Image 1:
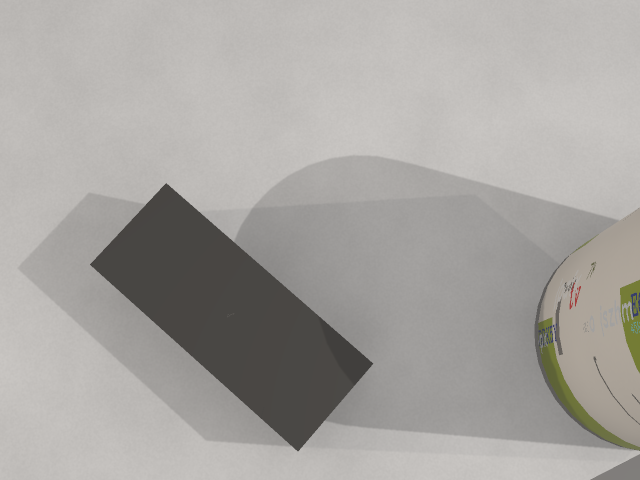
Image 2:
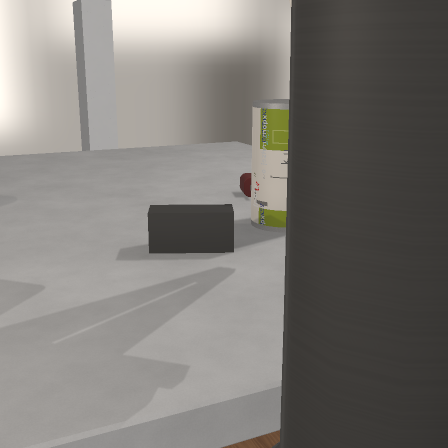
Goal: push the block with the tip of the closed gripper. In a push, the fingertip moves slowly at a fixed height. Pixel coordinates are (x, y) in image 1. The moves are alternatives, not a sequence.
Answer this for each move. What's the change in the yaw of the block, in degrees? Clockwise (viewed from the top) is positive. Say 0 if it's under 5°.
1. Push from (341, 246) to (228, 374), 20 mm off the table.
32
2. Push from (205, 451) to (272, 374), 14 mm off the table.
-19
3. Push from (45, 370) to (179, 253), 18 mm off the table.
26
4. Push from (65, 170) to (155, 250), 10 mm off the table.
0
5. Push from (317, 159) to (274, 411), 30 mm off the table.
38
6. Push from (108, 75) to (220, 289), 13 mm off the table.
0
